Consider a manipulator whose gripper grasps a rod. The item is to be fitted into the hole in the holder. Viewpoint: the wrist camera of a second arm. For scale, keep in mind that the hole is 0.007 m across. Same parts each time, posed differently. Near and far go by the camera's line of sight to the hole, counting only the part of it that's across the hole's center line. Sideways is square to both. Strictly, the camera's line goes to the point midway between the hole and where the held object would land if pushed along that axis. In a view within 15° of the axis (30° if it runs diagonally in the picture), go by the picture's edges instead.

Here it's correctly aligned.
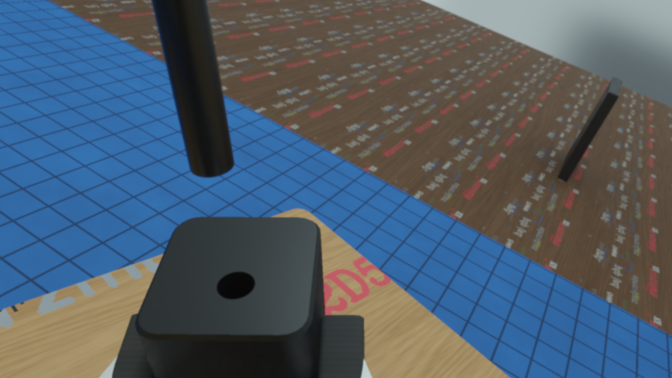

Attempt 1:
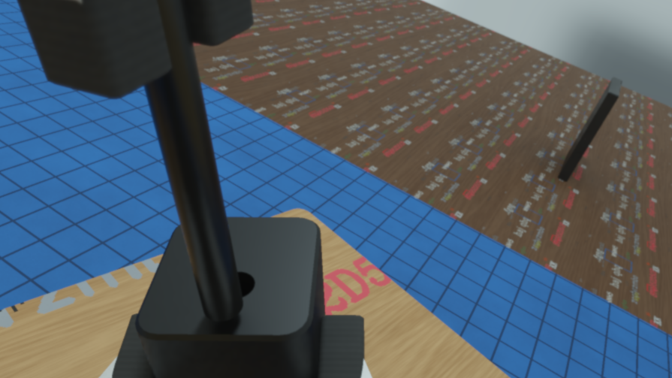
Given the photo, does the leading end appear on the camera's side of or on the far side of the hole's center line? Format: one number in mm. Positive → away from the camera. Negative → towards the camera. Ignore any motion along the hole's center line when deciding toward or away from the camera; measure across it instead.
-6.4
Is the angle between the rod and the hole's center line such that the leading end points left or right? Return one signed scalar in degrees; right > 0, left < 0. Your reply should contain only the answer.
0.1
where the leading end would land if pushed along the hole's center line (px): (225, 314)

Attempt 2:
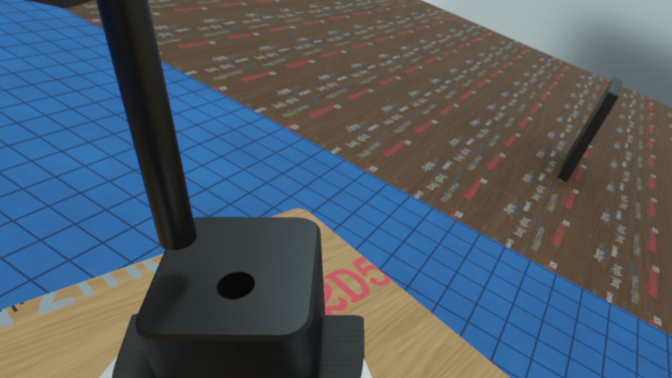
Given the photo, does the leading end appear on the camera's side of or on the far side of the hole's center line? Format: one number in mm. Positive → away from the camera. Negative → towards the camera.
8.7
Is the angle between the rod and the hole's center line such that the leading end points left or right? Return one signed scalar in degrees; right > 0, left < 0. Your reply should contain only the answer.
-1.5
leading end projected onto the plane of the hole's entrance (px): (185, 265)

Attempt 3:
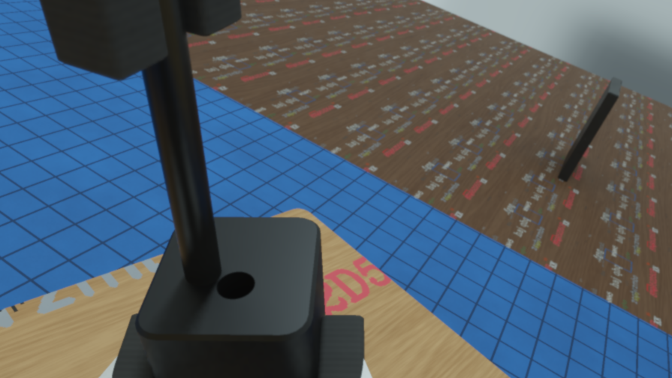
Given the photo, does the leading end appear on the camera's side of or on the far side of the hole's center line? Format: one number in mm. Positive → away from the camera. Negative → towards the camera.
5.0
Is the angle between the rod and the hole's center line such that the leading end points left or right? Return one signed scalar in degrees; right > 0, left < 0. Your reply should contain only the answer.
-2.5
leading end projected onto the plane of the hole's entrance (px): (203, 273)

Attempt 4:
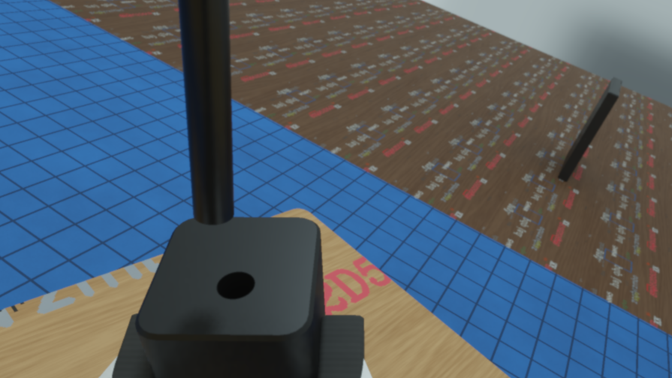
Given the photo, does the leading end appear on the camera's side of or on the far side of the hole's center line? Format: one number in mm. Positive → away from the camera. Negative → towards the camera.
2.6
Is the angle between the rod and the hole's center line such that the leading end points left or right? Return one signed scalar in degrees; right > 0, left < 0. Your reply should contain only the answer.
-7.4
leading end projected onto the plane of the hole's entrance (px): (227, 277)

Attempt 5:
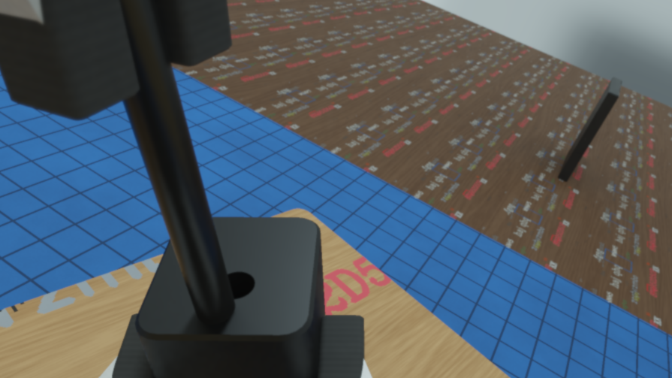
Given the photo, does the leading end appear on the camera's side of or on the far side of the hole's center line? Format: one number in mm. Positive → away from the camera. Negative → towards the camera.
-4.8
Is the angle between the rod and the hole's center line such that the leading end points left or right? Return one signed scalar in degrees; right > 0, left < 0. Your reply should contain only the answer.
2.2
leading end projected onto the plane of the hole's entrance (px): (216, 309)

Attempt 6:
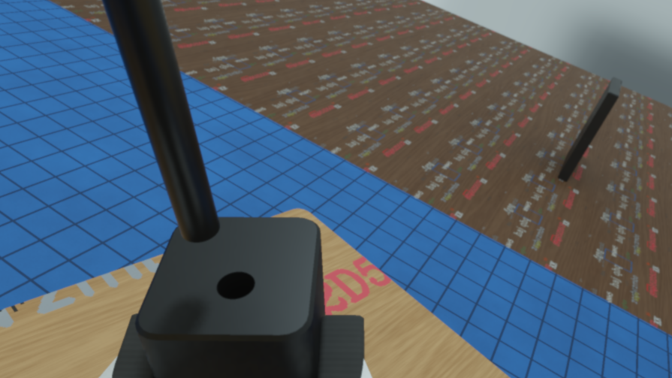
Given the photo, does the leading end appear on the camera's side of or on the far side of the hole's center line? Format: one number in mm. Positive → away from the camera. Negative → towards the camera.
4.4
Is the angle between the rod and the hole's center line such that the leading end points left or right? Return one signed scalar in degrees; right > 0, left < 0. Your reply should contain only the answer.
2.3
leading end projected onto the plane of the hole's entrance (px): (211, 274)

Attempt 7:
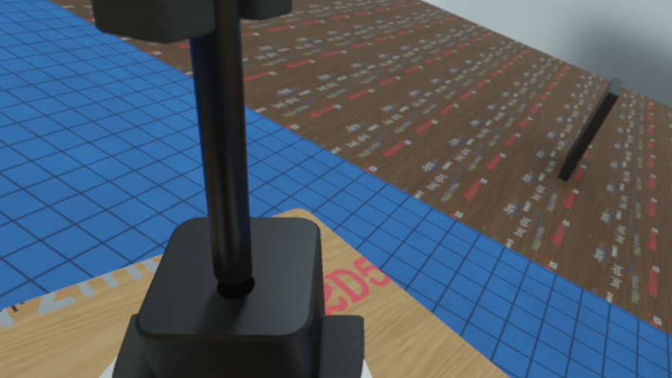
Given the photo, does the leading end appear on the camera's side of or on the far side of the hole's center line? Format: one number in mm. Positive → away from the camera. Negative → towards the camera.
0.0
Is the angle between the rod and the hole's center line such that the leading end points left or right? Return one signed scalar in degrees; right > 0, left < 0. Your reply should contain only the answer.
-4.7
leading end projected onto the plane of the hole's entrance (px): (236, 285)
